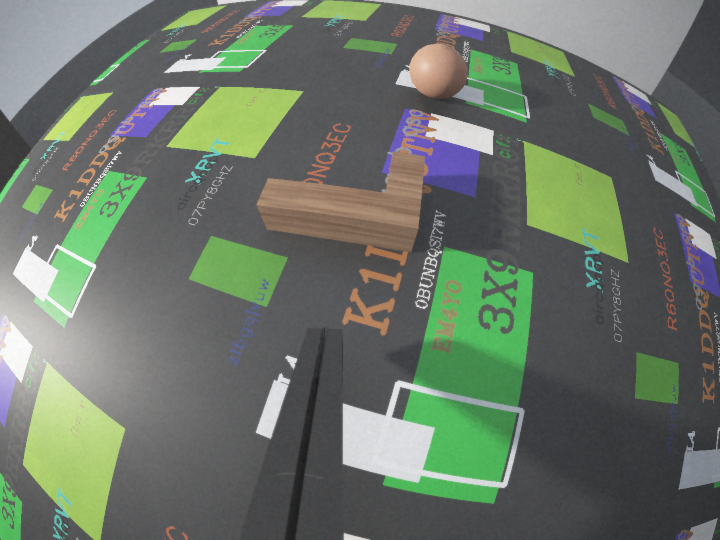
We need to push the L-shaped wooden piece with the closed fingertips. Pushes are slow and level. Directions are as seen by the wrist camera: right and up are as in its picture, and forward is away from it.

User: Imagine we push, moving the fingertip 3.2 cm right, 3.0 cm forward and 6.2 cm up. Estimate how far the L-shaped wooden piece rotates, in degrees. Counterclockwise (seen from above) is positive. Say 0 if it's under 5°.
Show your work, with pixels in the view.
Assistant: The push goes from (326, 337) to (393, 205).
In the view, it goes mostly up.
The center of mass is at (358, 206). Projected to the push's height, it's at (358, 198).
The push's line passes right of the center of mass.
Pushing up, right of the center of mass, turns it counterclockwise.
Answer: 21

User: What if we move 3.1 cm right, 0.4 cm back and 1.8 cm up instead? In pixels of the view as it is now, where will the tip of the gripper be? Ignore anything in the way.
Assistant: (401, 296)

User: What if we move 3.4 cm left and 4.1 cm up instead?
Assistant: (248, 243)
